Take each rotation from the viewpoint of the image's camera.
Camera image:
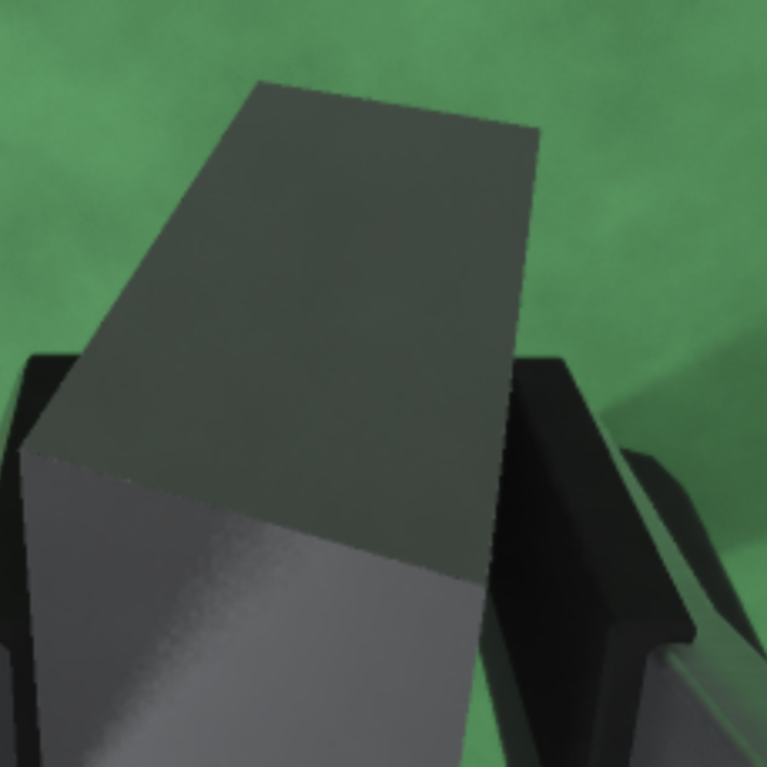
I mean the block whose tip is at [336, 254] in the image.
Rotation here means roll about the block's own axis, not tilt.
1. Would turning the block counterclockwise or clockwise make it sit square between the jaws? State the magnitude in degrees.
counterclockwise, 19 degrees

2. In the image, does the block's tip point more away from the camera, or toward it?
toward
